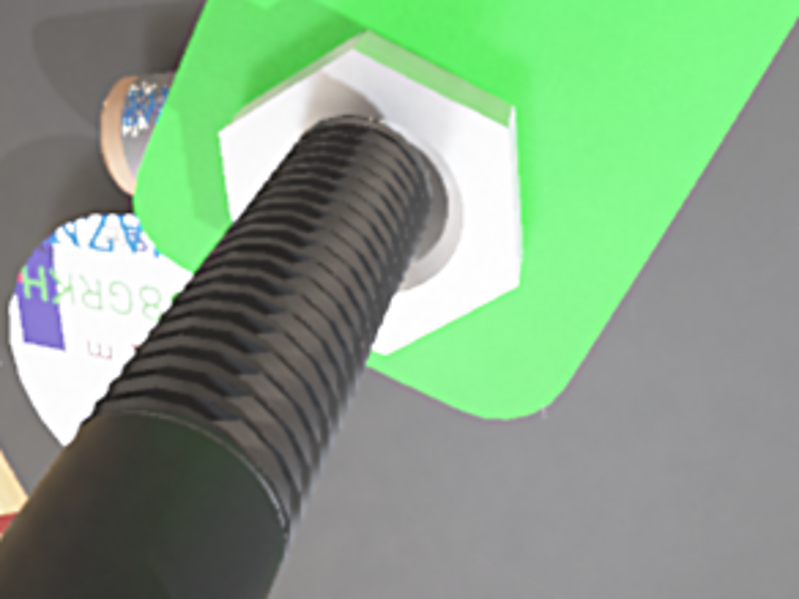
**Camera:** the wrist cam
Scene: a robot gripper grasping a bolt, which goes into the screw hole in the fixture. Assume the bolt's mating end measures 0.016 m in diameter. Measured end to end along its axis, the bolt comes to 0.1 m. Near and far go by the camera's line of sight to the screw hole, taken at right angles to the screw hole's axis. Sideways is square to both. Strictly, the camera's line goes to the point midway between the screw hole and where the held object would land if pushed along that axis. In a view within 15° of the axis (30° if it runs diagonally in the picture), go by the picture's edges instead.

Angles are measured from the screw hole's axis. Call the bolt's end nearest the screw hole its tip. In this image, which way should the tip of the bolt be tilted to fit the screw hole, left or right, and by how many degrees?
Left, 2 degrees

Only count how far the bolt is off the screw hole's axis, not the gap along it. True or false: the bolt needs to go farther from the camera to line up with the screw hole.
True

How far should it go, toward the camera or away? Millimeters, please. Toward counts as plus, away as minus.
-4 mm
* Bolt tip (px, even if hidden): [358, 186]
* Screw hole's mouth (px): [368, 210]
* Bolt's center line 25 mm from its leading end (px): [285, 308]
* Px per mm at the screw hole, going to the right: 9.6
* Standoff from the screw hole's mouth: 3 mm
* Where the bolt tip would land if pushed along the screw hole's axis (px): [364, 174]
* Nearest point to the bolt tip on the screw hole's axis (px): [362, 223]
